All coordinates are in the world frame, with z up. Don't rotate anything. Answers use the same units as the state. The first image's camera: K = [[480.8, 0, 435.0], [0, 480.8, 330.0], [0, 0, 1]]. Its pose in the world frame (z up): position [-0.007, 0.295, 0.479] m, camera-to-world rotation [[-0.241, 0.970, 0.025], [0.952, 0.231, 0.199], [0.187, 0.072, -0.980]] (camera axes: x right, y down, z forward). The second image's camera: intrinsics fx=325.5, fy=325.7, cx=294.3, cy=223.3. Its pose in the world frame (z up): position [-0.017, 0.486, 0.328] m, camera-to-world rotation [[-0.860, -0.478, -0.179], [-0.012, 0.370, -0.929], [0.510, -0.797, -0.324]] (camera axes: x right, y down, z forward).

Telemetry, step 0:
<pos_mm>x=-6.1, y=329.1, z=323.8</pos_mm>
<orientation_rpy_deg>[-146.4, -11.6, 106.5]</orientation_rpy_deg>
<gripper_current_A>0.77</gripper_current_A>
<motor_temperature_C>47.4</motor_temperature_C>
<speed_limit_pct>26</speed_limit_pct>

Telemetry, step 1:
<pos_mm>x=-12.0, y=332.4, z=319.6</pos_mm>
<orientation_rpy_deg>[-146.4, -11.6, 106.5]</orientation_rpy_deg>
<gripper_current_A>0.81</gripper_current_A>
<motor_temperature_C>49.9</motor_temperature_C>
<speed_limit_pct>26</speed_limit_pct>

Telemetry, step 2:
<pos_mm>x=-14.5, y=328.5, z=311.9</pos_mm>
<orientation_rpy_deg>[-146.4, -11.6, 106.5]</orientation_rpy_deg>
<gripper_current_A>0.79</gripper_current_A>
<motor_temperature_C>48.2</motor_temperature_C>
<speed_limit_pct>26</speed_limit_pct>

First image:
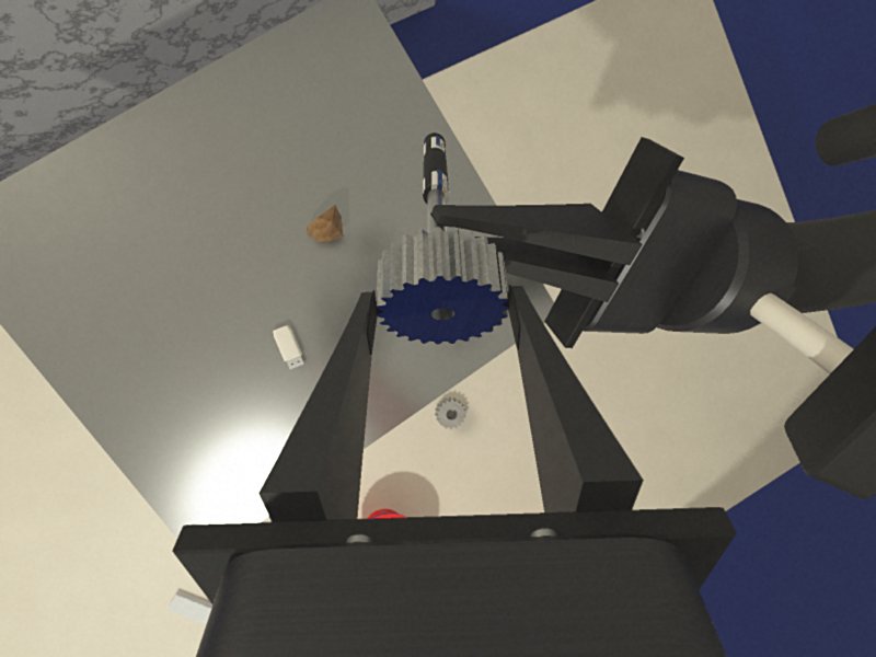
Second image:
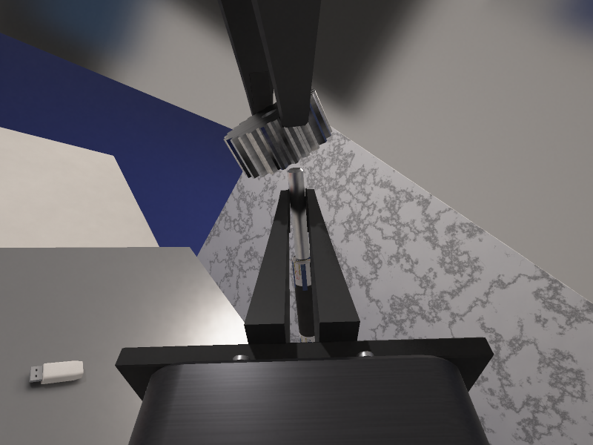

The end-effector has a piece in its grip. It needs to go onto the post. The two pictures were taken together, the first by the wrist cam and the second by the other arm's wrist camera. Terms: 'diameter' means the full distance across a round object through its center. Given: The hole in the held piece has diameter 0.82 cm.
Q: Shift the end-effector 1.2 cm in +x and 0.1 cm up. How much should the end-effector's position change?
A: x=12.0, y=0.0, z=1.0
